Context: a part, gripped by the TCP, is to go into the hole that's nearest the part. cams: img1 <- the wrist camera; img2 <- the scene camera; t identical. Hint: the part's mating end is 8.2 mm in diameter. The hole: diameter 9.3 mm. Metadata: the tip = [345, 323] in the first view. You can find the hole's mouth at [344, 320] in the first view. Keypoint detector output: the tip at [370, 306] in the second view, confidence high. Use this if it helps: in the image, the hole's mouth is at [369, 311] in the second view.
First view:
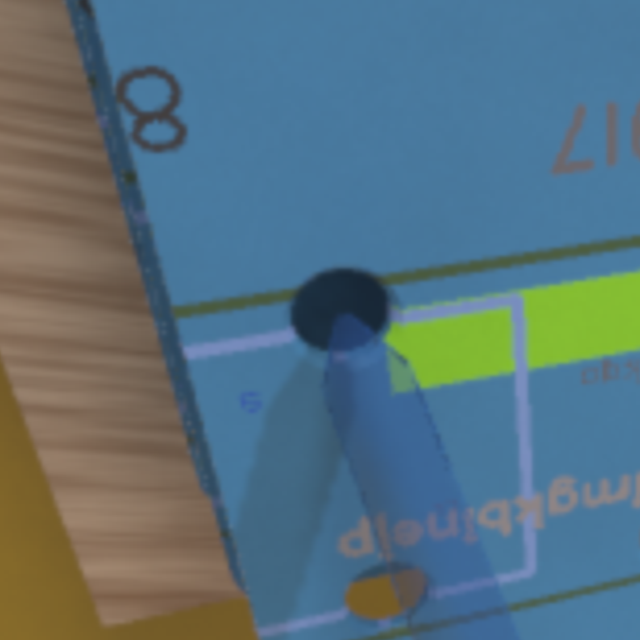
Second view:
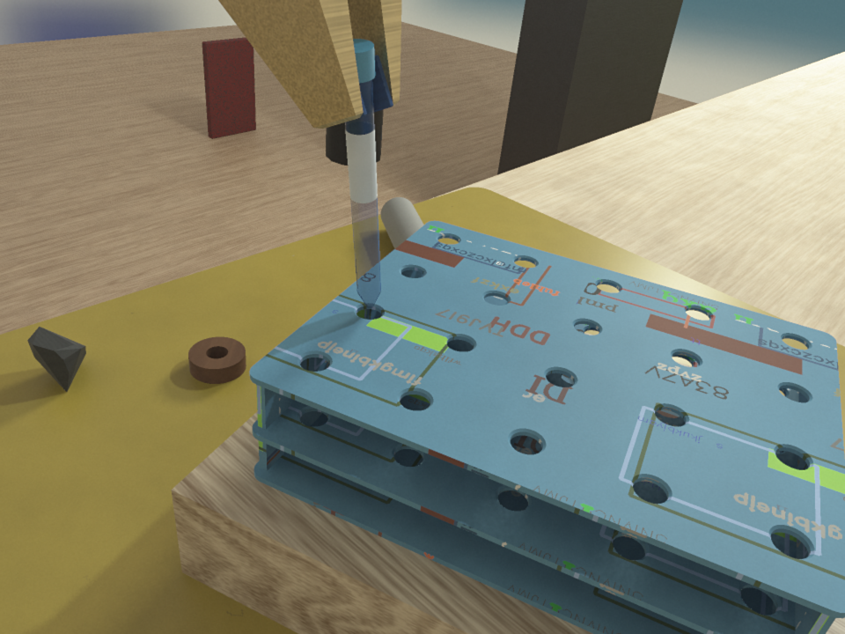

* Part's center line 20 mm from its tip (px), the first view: [410, 493]
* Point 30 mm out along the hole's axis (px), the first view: [443, 531]
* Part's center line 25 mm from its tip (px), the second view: [366, 248]
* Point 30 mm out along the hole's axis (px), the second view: [374, 233]
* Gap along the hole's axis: 1.4 mm
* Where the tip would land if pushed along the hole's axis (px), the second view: [369, 310]
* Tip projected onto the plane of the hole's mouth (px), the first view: [341, 314]
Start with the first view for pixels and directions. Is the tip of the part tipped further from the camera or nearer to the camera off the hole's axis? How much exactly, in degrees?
10° nearer
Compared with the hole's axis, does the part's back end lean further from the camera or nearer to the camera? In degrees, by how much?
10° further
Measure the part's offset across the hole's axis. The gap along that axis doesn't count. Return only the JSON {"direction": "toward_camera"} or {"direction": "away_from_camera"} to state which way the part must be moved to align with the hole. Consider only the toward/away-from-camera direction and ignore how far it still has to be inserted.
{"direction": "away_from_camera"}
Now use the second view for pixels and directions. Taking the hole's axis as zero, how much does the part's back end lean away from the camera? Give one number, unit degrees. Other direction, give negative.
-9
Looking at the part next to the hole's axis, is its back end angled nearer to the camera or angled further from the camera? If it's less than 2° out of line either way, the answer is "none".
Nearer
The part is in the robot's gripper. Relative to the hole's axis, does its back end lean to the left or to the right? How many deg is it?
5° left
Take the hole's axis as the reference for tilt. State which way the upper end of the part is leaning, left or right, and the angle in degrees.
Left, 5 degrees
